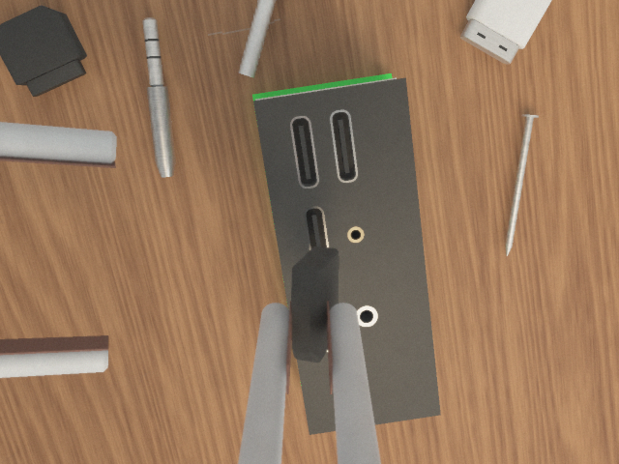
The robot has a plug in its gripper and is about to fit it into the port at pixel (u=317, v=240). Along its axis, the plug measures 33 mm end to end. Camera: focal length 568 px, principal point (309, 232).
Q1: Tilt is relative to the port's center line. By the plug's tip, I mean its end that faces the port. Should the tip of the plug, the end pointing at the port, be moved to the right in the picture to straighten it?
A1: No
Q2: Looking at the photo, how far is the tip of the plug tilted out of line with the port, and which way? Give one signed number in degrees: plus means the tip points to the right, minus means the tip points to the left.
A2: 21°
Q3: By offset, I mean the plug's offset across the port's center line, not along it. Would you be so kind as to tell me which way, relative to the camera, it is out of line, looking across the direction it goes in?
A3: Away from the camera
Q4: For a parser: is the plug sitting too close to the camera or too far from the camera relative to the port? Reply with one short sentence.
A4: It is too far from the camera.
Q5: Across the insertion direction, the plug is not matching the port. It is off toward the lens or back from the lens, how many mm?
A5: Back from the lens, 9.0 mm.
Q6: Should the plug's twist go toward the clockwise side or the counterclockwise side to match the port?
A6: counterclockwise
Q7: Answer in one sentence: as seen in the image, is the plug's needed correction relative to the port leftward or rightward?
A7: Its needed correction is leftward.
